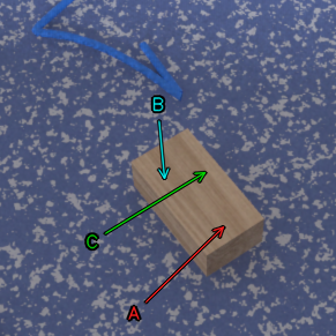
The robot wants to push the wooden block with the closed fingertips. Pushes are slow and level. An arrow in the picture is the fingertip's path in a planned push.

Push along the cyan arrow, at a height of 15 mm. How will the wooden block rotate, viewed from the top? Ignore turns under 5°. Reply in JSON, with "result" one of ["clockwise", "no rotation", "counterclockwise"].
{"result": "counterclockwise"}
